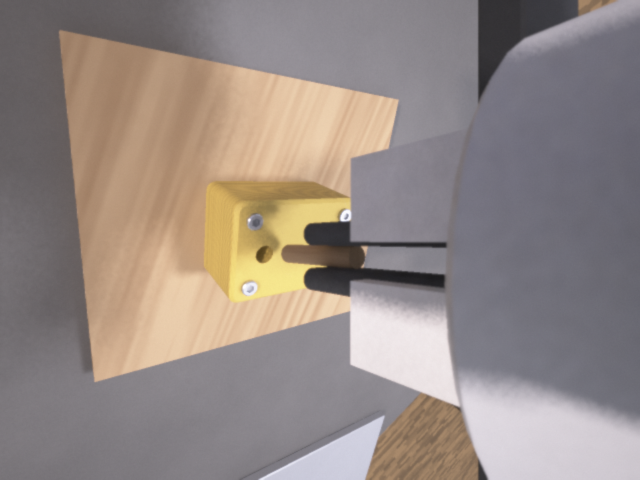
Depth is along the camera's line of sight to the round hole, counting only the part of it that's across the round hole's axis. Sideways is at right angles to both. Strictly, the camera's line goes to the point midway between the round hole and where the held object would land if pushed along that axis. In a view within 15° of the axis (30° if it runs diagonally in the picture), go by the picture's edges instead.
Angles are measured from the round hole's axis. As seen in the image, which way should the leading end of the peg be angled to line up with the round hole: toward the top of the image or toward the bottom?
top
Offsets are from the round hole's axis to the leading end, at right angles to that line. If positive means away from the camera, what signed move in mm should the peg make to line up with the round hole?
-2.2 mm
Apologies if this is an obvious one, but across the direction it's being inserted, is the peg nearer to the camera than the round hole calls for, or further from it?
further
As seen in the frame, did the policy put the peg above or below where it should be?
Above
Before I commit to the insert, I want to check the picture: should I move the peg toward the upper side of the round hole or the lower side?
Move it toward the lower side in the picture.
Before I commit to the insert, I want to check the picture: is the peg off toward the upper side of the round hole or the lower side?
It's off toward the upper side in the picture.
